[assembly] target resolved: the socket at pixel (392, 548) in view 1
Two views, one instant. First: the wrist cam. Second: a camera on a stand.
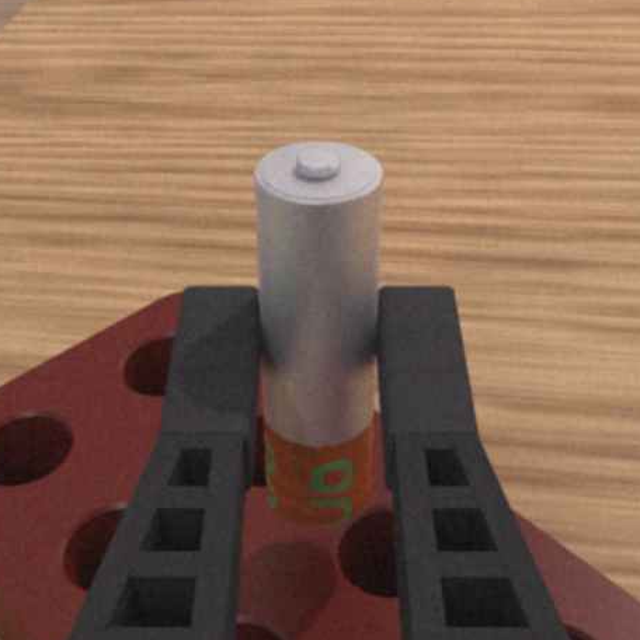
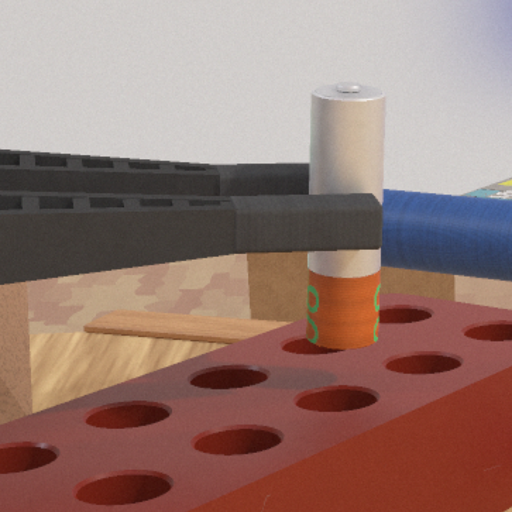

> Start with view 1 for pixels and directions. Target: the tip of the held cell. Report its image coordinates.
(318,490)
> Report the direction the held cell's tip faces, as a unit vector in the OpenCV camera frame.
[0.00, 0.80, 0.60]
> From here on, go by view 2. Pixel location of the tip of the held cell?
(342,338)
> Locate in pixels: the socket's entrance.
(336,398)
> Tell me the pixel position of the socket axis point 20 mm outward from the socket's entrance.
(331,298)
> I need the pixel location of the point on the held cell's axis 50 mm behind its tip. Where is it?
(348,90)
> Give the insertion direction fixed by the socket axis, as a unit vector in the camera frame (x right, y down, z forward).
[0.03, 0.97, 0.24]
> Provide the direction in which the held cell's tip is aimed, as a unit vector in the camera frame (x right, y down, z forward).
[-0.04, 0.95, 0.31]
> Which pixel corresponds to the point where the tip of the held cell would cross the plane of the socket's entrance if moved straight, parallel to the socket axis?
(344,382)
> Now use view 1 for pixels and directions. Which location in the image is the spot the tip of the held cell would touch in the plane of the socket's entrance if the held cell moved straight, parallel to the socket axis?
(324,534)
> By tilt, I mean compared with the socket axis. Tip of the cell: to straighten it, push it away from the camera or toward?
Away
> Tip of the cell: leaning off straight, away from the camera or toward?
Toward
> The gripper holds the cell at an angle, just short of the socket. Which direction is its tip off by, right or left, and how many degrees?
Left, 5 degrees
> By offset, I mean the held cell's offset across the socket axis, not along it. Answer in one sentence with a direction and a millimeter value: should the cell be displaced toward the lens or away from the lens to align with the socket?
It should be displaced 3.8 mm toward the lens.
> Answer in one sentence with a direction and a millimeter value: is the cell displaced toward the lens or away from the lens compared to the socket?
It is displaced 3.8 mm away from the lens.
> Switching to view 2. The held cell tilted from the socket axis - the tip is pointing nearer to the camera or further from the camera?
Further
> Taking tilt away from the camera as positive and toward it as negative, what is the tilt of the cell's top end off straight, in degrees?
-4°
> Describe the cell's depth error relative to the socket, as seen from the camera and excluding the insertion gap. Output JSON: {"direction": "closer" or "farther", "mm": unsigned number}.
{"direction": "farther", "mm": 10.0}
